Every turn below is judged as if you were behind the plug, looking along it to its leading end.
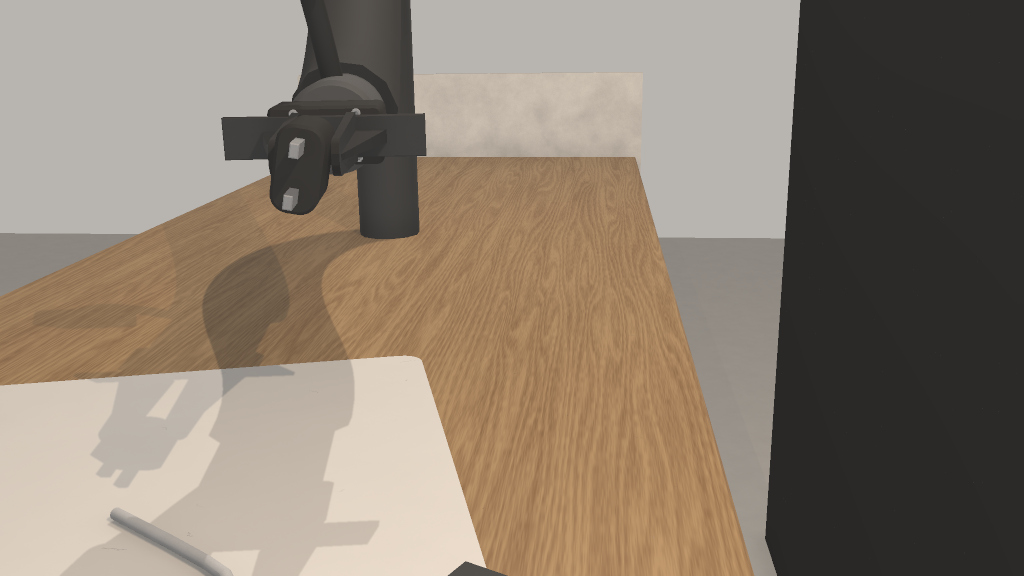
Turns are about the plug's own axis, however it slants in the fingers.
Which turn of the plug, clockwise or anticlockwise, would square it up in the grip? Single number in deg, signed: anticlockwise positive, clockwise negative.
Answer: -11
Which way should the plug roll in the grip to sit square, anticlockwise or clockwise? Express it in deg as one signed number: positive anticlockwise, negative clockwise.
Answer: -11
